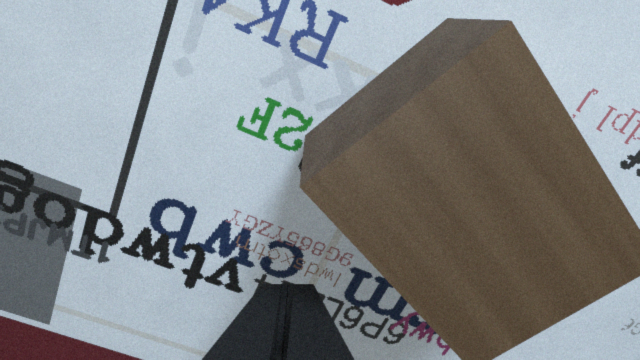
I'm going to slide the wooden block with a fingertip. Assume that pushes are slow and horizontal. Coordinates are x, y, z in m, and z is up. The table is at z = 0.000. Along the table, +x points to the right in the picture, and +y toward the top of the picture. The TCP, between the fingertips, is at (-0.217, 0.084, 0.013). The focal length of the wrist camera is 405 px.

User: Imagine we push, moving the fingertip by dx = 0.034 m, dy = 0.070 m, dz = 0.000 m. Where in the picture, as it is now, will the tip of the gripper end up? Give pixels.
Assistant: (403, 88)

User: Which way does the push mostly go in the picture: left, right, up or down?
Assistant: up

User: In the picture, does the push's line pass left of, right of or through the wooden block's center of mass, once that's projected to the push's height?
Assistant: Left of it

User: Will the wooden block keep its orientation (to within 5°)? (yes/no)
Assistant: no
